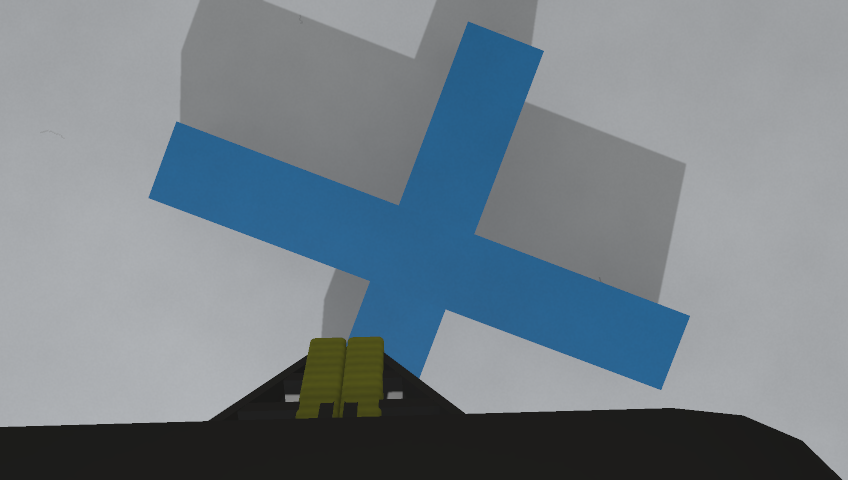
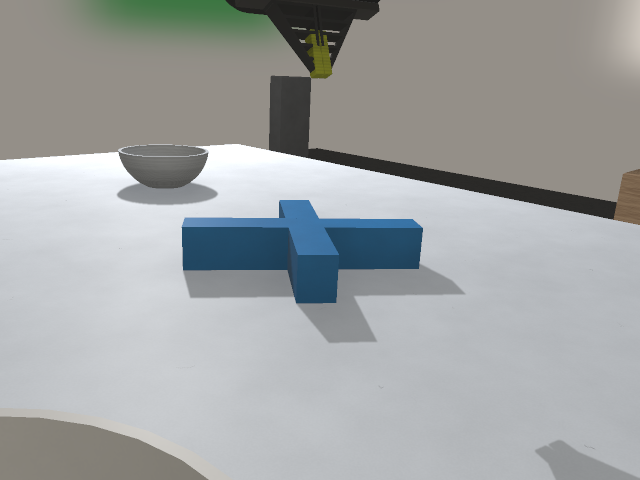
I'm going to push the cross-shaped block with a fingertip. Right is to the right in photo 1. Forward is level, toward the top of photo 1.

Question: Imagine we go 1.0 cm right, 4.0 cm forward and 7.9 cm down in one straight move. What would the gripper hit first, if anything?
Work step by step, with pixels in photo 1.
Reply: Path of the gripper's tip: [348, 359] to [407, 150]
Height above the table: 12.0 cm to 4.1 cm
Nothing is in the way.
Answer: Nothing
